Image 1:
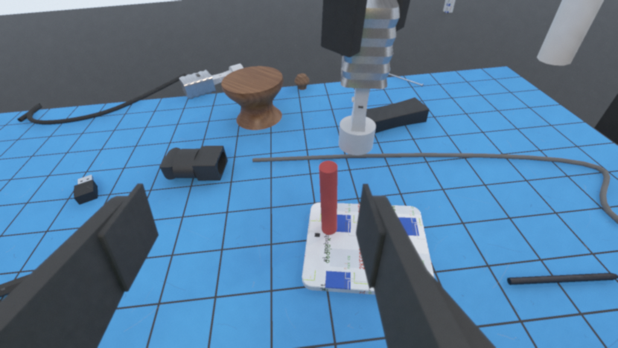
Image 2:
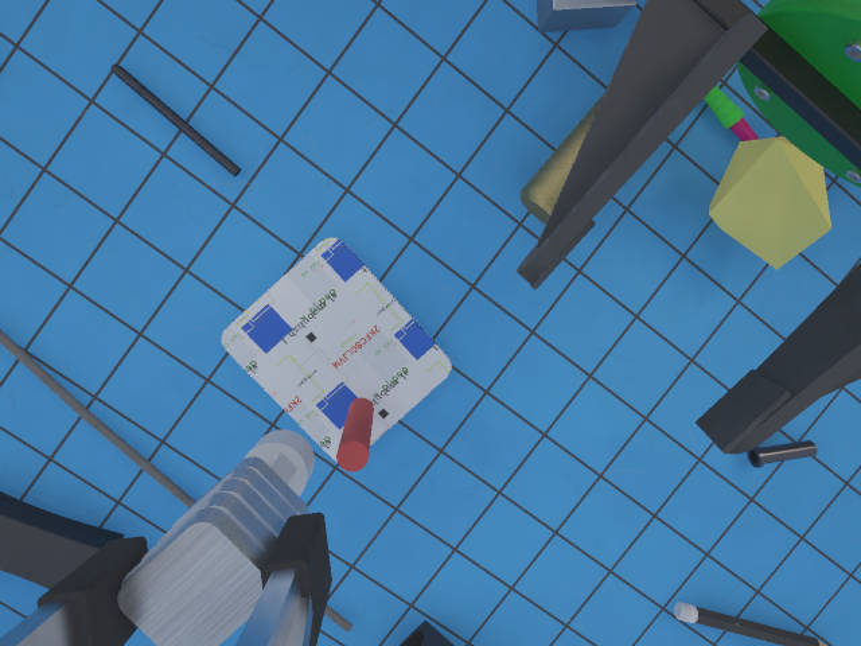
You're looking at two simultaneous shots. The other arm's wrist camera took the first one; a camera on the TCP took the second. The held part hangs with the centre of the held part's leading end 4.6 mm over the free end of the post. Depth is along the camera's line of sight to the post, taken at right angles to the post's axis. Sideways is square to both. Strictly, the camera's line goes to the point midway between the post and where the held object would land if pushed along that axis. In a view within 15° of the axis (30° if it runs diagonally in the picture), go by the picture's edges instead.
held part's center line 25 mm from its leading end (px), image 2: (266,486)
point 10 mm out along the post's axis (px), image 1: (328,154)
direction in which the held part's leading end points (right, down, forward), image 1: [0.01, 0.73, 0.68]
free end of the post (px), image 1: (328,166)
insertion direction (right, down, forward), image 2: [-0.07, -0.12, 0.99]
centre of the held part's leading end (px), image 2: (283,460)
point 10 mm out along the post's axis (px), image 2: (350,466)
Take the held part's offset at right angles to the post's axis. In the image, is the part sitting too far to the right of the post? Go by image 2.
No
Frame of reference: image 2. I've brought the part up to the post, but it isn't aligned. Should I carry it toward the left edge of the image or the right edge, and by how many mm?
The right edge, 23.0 mm
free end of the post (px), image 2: (352,456)
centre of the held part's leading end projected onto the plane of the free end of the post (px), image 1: (355,150)
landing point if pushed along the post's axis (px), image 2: (285,455)
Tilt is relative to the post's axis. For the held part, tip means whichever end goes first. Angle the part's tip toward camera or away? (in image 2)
toward
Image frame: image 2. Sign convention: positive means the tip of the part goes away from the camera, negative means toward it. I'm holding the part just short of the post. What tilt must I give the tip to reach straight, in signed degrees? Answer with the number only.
-2
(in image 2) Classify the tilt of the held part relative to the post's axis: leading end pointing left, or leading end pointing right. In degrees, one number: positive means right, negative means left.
2
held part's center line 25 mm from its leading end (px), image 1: (359,111)
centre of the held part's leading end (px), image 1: (355,144)
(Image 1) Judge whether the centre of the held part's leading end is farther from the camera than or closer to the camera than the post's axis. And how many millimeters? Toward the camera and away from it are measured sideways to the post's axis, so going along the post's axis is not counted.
17.3 mm farther
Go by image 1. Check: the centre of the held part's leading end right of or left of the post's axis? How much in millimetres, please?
16.9 mm right
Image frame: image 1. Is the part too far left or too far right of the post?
right
